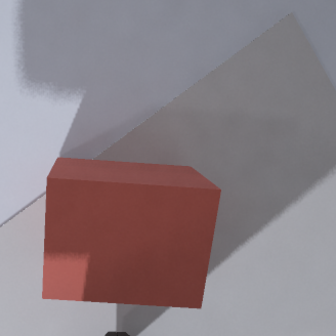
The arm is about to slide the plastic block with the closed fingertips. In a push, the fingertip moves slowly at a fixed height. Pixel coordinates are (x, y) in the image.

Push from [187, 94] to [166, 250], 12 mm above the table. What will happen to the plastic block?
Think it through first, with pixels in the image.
In the image, it goes mostly down.
The center of mass is at [123, 226].
The push's line passes right of the center of mass.
Pushing down, right of the center of mass, turns it clockwise.
Answer: It slides, and turns clockwise by about 45° (seen from above).
